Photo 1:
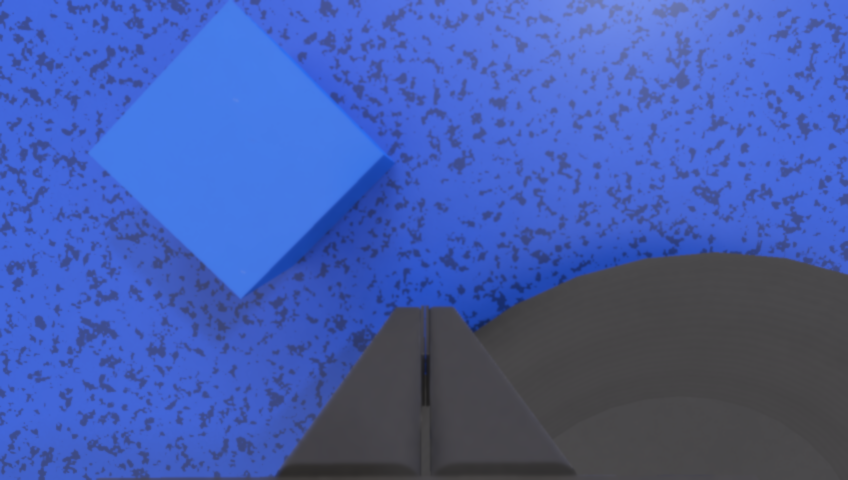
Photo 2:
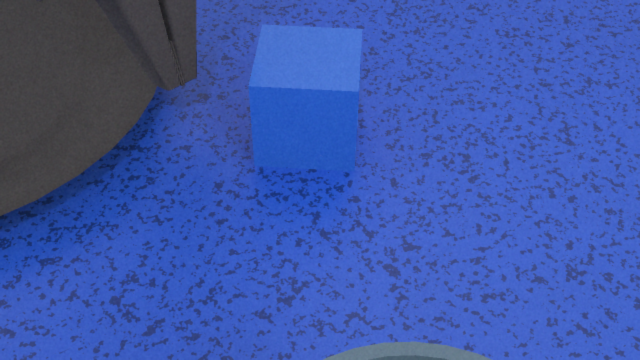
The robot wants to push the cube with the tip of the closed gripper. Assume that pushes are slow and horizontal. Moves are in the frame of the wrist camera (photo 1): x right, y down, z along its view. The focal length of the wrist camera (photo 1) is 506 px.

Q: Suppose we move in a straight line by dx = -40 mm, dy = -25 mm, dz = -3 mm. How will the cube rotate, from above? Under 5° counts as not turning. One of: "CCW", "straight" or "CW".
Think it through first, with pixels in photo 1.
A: The push goes from [425, 329] to [264, 230].
In photo 1, it goes mostly left.
The center of mass is at [267, 159]. Projected to the push's height, it's at [263, 158].
The push's line passes below the center of mass.
Pushing left, below the center of mass, turns it clockwise.
Answer: CW
